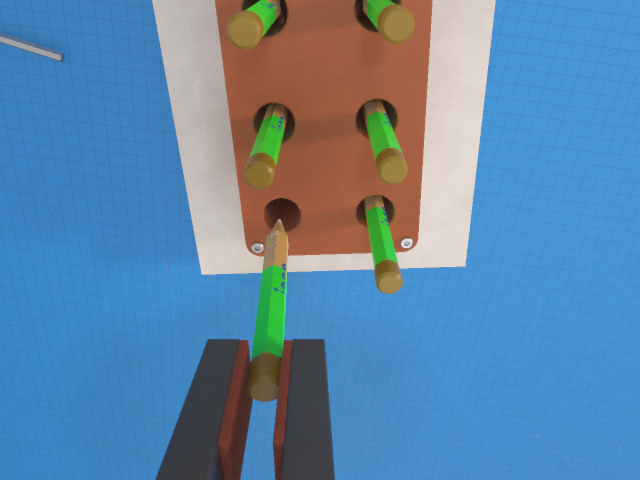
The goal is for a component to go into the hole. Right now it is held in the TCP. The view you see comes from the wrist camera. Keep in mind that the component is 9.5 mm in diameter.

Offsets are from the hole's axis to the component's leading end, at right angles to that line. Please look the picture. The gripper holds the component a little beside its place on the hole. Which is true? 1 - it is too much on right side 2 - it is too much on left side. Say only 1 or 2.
2
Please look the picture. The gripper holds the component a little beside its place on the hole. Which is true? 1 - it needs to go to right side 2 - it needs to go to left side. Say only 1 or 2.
1
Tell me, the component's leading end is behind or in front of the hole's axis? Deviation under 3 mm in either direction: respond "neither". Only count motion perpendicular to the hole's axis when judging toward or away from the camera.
in front
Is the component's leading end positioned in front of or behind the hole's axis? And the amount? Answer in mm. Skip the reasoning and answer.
in front, 4.2 mm
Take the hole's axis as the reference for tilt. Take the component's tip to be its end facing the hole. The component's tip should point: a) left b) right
b
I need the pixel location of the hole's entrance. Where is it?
(281, 215)
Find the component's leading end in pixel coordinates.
(279, 219)
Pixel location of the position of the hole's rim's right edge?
(300, 218)
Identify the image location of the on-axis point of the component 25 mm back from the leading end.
(276, 248)
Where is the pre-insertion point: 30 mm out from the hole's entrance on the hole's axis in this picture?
(276, 248)
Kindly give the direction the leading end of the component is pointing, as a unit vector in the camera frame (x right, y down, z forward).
[-0.04, -0.49, 0.87]
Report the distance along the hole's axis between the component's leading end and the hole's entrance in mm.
12.7 mm
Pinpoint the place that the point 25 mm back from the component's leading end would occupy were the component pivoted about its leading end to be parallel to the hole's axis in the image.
(274, 248)
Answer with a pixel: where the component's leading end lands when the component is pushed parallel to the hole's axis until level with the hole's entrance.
(281, 207)
